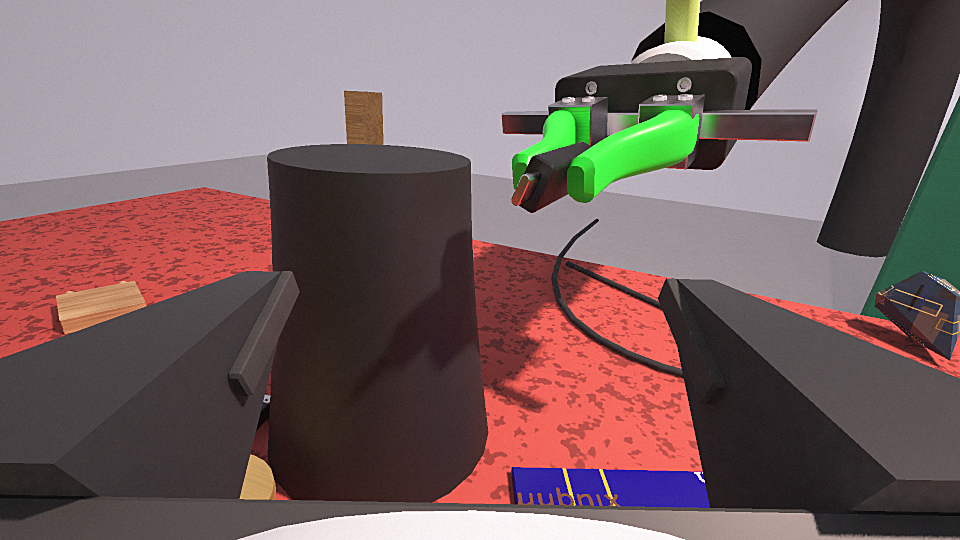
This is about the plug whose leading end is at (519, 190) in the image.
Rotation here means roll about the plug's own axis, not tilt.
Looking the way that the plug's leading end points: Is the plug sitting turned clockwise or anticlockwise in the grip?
Anticlockwise
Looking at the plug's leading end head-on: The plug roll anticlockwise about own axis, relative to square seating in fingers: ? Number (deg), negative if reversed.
-25.2
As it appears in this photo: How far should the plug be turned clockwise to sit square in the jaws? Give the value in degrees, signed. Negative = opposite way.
-25.2
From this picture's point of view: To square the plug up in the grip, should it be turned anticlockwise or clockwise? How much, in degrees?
Anticlockwise, 25.2 deg
